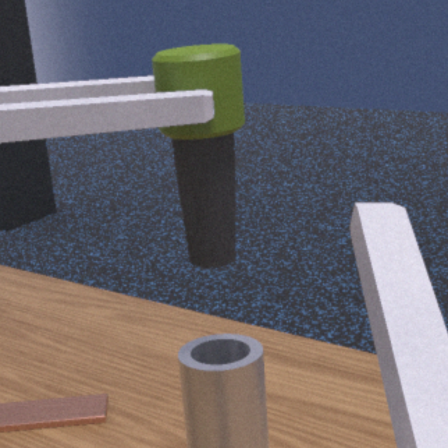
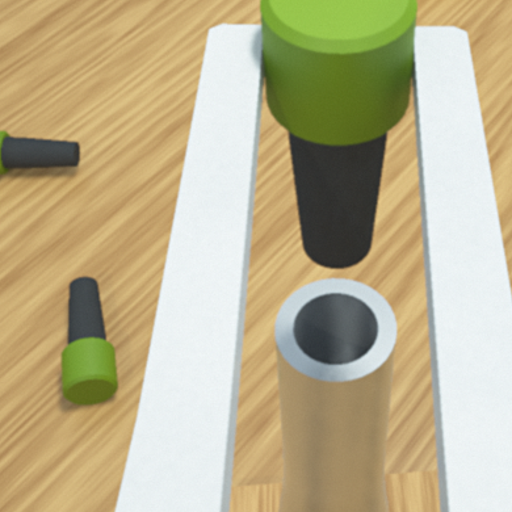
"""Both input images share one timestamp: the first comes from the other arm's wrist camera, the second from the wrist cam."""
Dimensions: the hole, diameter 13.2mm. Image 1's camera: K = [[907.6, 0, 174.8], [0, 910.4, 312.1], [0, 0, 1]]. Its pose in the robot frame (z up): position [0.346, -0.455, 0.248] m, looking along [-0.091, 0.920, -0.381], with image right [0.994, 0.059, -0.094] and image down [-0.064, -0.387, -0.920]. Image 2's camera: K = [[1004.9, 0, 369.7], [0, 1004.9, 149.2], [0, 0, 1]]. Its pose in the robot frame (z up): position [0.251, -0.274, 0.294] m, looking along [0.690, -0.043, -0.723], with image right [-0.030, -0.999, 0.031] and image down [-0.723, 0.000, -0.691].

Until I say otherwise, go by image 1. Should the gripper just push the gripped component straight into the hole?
Yes. It's lined up and straight, so guide it straight in.
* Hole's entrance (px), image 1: (220, 351)
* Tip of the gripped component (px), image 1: (213, 259)
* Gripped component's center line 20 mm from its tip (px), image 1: (205, 165)
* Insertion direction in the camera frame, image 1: [0.09, 0.92, 0.38]
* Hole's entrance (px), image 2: (335, 327)
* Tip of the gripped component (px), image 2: (337, 241)
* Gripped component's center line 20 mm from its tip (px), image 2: (337, 140)
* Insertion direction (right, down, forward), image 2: [-0.03, 0.69, 0.72]
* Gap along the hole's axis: 21.2 mm
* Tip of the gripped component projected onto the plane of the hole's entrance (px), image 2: (336, 327)
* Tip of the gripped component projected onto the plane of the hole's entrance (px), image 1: (220, 351)

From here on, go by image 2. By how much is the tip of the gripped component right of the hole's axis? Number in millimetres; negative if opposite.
0.0

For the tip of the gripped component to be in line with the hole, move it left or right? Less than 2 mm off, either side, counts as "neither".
neither
